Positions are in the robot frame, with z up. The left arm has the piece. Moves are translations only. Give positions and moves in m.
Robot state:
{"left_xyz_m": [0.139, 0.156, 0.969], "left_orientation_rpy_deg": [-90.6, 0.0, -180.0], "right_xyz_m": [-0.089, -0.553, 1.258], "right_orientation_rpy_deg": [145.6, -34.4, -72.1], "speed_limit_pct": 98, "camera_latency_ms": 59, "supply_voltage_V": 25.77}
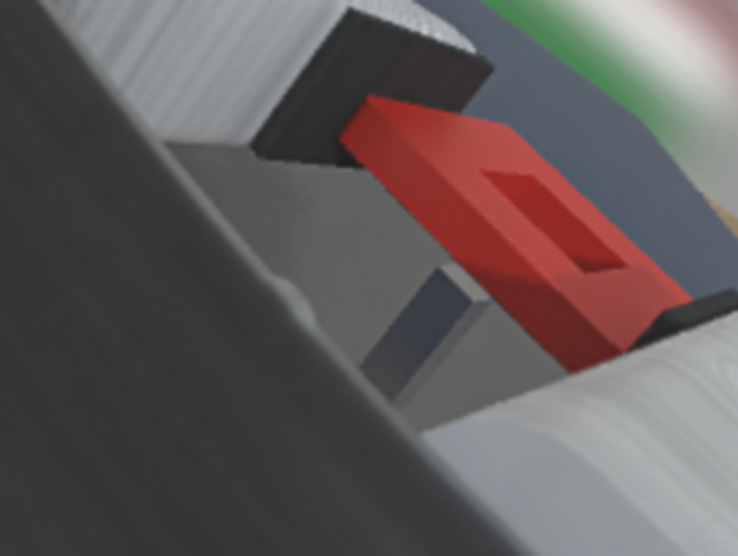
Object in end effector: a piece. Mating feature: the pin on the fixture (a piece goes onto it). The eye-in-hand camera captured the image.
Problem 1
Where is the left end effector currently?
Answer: [0.139, 0.156, 0.969]

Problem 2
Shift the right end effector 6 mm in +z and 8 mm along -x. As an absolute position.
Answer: [-0.097, -0.553, 1.264]
